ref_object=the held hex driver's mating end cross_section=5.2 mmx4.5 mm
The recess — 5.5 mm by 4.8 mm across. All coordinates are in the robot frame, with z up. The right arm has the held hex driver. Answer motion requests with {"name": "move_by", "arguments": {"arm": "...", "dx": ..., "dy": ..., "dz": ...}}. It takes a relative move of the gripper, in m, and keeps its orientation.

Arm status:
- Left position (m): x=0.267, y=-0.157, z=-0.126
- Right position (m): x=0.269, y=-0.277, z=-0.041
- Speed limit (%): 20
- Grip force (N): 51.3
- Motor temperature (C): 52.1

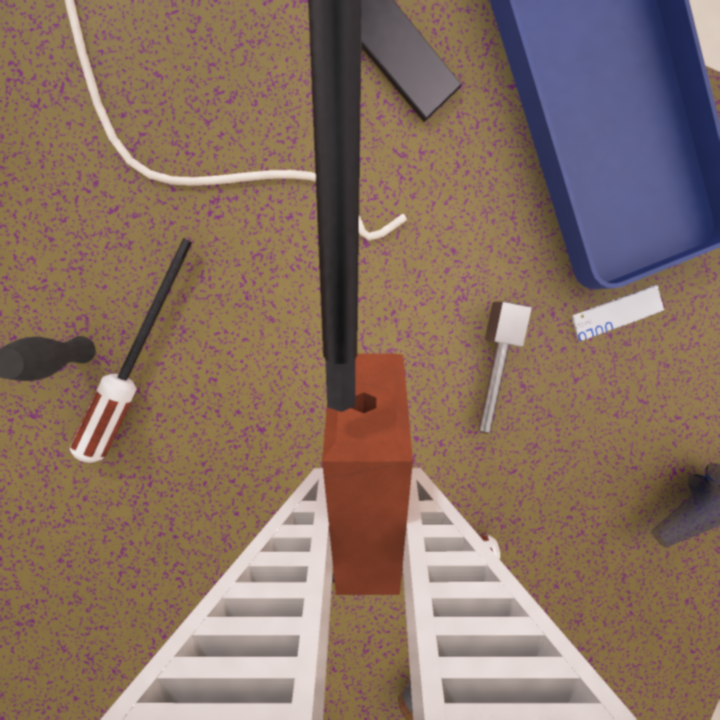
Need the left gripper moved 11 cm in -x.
{"name": "move_by", "arguments": {"arm": "left", "dx": -0.110, "dy": 0.000, "dz": 0.000}}
